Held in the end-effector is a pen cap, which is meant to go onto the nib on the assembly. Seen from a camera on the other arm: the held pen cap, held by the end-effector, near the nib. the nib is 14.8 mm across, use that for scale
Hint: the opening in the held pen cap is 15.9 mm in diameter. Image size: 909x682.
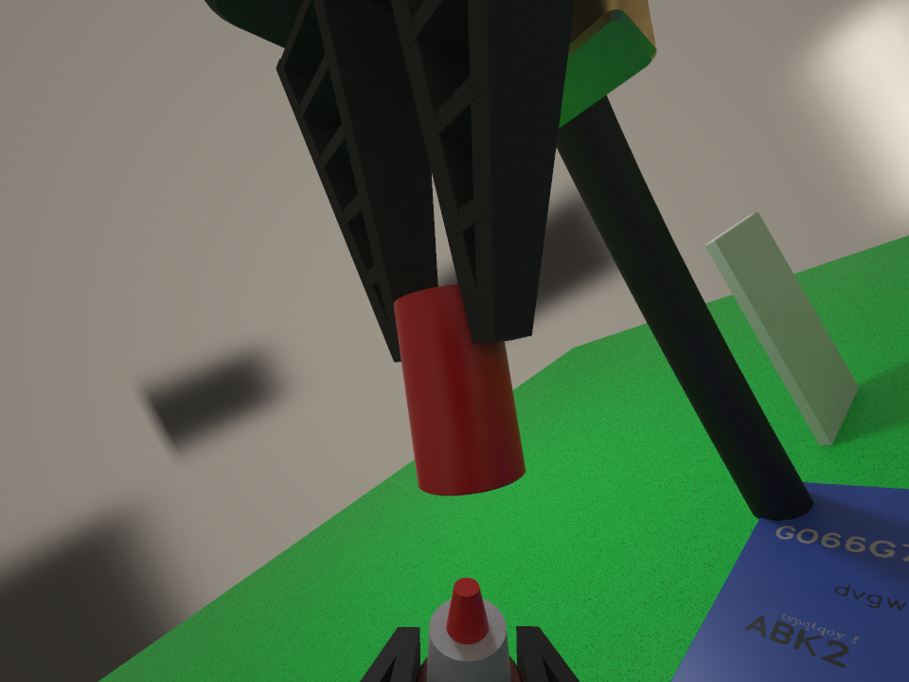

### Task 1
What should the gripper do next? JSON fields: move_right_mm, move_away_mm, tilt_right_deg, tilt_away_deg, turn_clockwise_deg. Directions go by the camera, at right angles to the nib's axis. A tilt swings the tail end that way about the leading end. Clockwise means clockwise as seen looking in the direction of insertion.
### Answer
{"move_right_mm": -1.4, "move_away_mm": 0.8, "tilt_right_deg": 7, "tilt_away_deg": -9, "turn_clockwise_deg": 0}
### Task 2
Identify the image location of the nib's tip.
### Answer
(466, 586)
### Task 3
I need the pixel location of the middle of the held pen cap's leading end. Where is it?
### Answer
(471, 477)
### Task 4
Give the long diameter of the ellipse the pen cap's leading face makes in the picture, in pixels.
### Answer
108 px
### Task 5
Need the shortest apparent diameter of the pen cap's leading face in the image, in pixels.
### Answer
30 px
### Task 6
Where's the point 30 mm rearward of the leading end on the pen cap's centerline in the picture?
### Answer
(445, 300)
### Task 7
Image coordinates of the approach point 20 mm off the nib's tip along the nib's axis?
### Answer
(463, 473)
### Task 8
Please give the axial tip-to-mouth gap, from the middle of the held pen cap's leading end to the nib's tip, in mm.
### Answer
20 mm
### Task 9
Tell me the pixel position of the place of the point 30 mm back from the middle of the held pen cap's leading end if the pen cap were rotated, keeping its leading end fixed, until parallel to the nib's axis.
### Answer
(467, 295)
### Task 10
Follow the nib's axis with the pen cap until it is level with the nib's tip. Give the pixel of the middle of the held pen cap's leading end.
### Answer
(474, 590)
